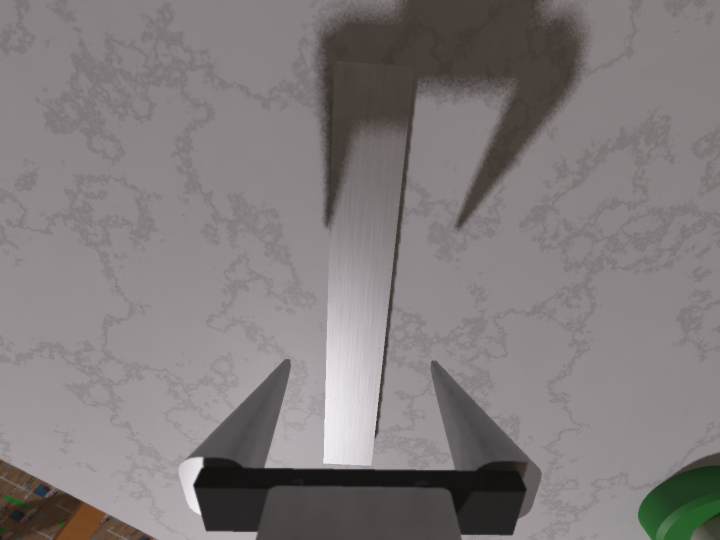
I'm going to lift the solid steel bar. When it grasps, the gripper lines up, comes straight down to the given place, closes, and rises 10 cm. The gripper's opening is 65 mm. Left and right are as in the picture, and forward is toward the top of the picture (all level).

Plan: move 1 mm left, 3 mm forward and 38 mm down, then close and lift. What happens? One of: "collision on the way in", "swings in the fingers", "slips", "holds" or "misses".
holds

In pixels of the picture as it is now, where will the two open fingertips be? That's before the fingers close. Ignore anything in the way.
(301, 316) and (415, 317)
